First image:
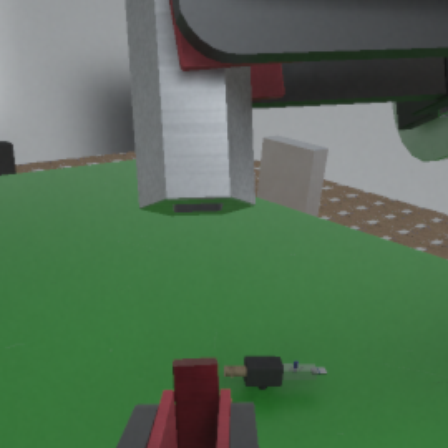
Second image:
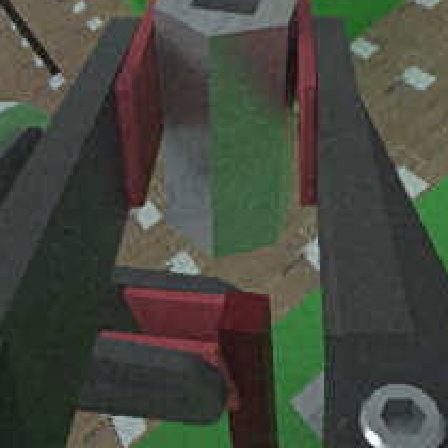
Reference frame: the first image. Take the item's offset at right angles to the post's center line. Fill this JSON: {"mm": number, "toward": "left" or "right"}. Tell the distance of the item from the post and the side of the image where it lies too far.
{"mm": 2, "toward": "right"}

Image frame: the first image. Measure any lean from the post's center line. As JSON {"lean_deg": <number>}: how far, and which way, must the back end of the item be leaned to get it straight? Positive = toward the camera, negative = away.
{"lean_deg": 3.9}

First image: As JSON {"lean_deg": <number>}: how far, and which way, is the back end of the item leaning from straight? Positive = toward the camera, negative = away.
{"lean_deg": -3.9}
